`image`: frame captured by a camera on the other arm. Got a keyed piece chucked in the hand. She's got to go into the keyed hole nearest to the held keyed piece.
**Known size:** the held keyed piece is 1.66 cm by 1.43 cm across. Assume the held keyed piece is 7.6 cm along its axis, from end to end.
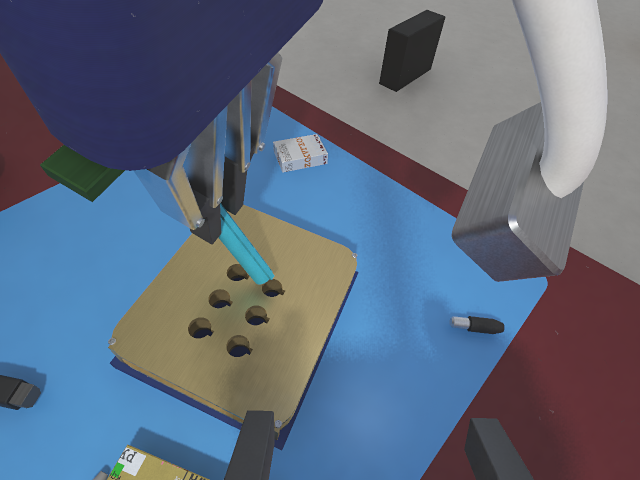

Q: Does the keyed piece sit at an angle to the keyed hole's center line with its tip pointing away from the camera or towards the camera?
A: towards
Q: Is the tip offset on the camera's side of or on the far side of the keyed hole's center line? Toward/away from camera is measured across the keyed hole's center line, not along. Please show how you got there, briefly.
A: Tip at [263, 276], keyed hole at [272, 287]
Gap along the axis ≈ 10.5 mm
Pushed straight in, it lands at [263, 284]
Its miss has a component of 3.7 px away from the camera
Scale that way ≈ 1.21 px/mm
Offset = 3.7 / 1.21 = 3.1 mm
Answer: far side
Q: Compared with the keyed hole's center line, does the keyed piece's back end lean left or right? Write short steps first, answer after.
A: Tip at [263, 276]
50 mm back along its center line: [223, 225]
If it were straight, that would be at [263, 233]
The difference has a component of 41.9 px left
At about 1.67 px/mm, that's 41.9 / 1.67 = 25.1 mm
Its back end leans asin(25.1 / 50) = 30° that way, so its tip points right
Answer: left
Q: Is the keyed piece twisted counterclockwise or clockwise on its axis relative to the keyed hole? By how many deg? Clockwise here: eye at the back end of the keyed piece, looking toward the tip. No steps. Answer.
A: 4° clockwise
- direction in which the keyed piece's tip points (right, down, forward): [0.42, 0.69, 0.59]
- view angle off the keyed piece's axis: 54°
